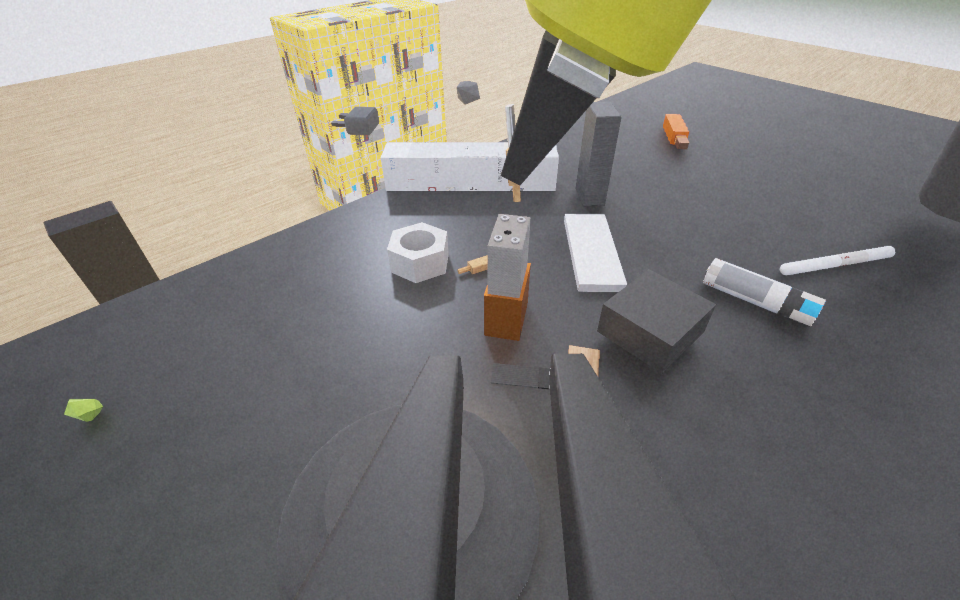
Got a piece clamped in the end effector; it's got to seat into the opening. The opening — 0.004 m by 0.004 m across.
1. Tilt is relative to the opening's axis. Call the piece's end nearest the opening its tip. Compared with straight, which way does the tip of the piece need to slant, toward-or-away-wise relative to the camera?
Away from the camera
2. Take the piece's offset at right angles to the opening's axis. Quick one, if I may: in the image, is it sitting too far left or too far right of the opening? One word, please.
right
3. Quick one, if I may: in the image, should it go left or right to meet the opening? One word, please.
left
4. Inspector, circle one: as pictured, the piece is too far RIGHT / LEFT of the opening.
Right
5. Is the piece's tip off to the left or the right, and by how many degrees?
The right, 7°
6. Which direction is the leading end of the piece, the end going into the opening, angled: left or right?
right
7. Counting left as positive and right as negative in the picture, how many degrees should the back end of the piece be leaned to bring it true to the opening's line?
-7°
